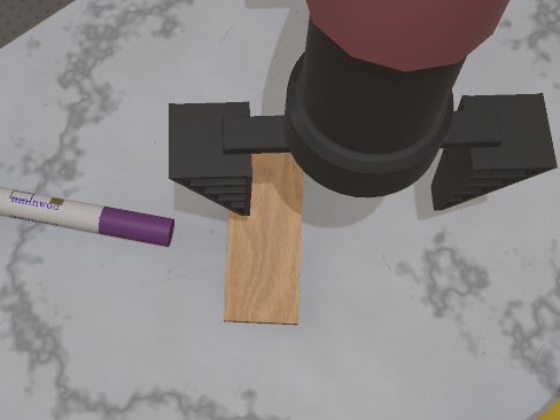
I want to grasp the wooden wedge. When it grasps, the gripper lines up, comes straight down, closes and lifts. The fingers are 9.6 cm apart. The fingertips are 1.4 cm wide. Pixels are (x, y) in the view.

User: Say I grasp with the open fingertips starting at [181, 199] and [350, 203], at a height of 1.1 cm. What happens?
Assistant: It's held firmly, and lifts cleanly.
